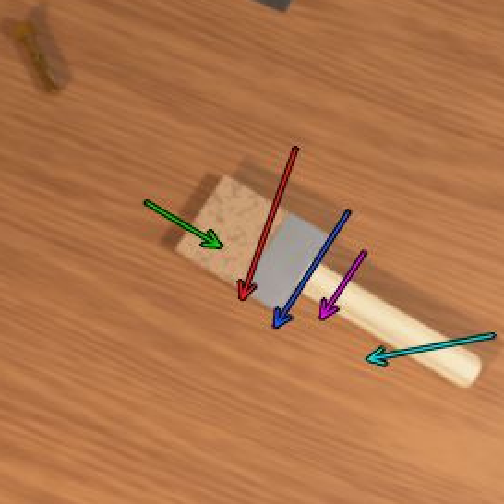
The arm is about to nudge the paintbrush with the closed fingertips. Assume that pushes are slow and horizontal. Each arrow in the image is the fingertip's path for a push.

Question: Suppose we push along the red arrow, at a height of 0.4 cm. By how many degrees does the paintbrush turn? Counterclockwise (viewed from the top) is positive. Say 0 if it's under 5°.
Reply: 30
